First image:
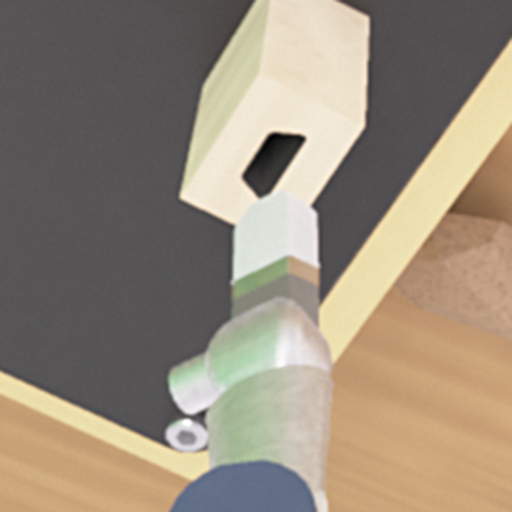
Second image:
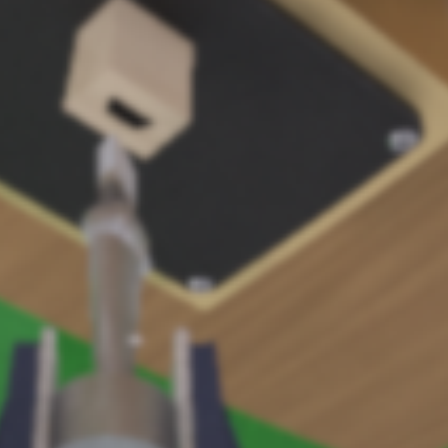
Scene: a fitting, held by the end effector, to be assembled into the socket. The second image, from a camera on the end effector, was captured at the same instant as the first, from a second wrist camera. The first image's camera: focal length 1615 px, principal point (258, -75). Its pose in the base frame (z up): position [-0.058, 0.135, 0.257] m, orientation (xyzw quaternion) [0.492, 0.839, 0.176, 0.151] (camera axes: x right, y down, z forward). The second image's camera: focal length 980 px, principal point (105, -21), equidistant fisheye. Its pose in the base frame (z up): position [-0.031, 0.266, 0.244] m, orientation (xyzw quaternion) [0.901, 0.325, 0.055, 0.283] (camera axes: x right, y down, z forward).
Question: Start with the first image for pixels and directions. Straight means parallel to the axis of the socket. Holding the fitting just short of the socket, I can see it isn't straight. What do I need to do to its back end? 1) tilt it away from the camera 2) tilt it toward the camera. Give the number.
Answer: 2

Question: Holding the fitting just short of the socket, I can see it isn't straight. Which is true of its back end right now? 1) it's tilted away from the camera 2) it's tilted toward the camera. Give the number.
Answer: 1

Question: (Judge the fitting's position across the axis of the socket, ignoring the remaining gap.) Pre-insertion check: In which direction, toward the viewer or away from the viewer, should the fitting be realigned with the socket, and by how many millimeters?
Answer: Away from the viewer, 1.5 mm

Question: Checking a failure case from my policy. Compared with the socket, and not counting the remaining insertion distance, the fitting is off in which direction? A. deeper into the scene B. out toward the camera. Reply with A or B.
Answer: B

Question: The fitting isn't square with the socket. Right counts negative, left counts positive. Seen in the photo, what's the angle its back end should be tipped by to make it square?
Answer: 4°

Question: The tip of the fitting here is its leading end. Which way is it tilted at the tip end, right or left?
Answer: left

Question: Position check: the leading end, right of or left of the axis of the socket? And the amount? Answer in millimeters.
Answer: 0.5 mm right

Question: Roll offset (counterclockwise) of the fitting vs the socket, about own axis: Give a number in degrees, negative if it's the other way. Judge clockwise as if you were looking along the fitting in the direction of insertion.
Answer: -29
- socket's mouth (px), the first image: (270, 162)
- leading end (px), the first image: (270, 203)
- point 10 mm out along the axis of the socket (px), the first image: (263, 219)
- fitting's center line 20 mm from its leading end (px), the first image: (269, 348)
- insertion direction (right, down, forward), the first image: [0.08, -0.44, 0.89]
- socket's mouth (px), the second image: (127, 115)
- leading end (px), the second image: (115, 146)
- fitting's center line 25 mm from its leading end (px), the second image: (115, 253)
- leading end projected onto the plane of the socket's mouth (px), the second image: (120, 111)
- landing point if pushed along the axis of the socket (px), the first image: (277, 151)
